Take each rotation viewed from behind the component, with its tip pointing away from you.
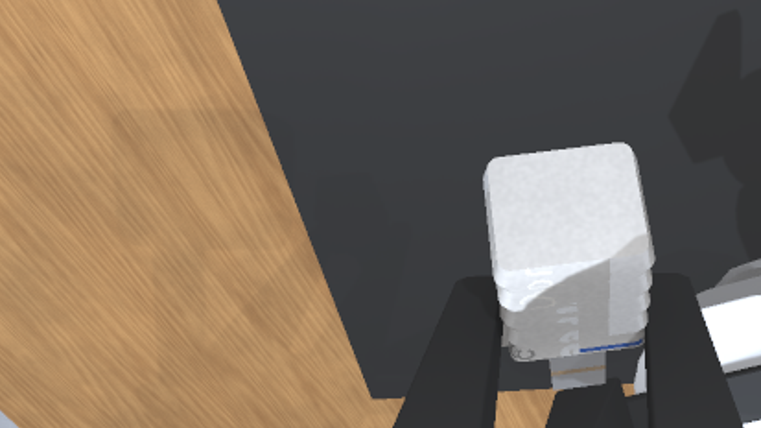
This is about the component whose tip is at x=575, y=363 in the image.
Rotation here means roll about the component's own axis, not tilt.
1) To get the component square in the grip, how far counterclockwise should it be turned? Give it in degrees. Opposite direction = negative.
-7
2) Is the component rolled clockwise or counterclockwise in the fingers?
Counterclockwise
